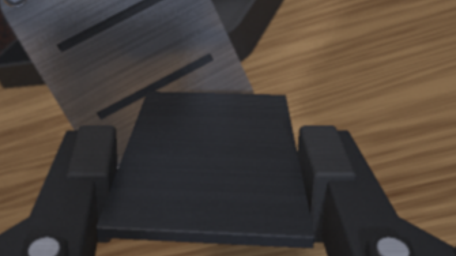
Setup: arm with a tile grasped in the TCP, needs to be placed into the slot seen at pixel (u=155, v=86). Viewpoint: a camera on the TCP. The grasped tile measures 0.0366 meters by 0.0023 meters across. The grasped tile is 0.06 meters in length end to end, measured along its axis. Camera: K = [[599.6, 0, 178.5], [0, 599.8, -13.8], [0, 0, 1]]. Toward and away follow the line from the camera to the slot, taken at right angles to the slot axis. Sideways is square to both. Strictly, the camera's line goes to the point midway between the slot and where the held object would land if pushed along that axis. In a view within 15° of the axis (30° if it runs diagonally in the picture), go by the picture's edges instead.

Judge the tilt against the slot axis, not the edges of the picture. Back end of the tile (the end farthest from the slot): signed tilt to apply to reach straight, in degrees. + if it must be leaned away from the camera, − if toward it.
10°
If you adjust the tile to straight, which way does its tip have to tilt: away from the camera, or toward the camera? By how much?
Toward the camera, 10 degrees
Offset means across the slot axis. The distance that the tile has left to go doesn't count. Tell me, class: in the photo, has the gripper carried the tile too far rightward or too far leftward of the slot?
It has carried it too far rightward.
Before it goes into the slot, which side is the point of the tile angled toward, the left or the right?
It's angled toward the right.
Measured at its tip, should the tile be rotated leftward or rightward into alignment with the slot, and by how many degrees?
Leftward, 14°
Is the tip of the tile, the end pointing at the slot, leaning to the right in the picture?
Yes
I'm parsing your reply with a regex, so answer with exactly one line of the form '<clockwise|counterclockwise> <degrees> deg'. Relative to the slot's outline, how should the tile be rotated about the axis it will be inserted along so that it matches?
counterclockwise 24 deg
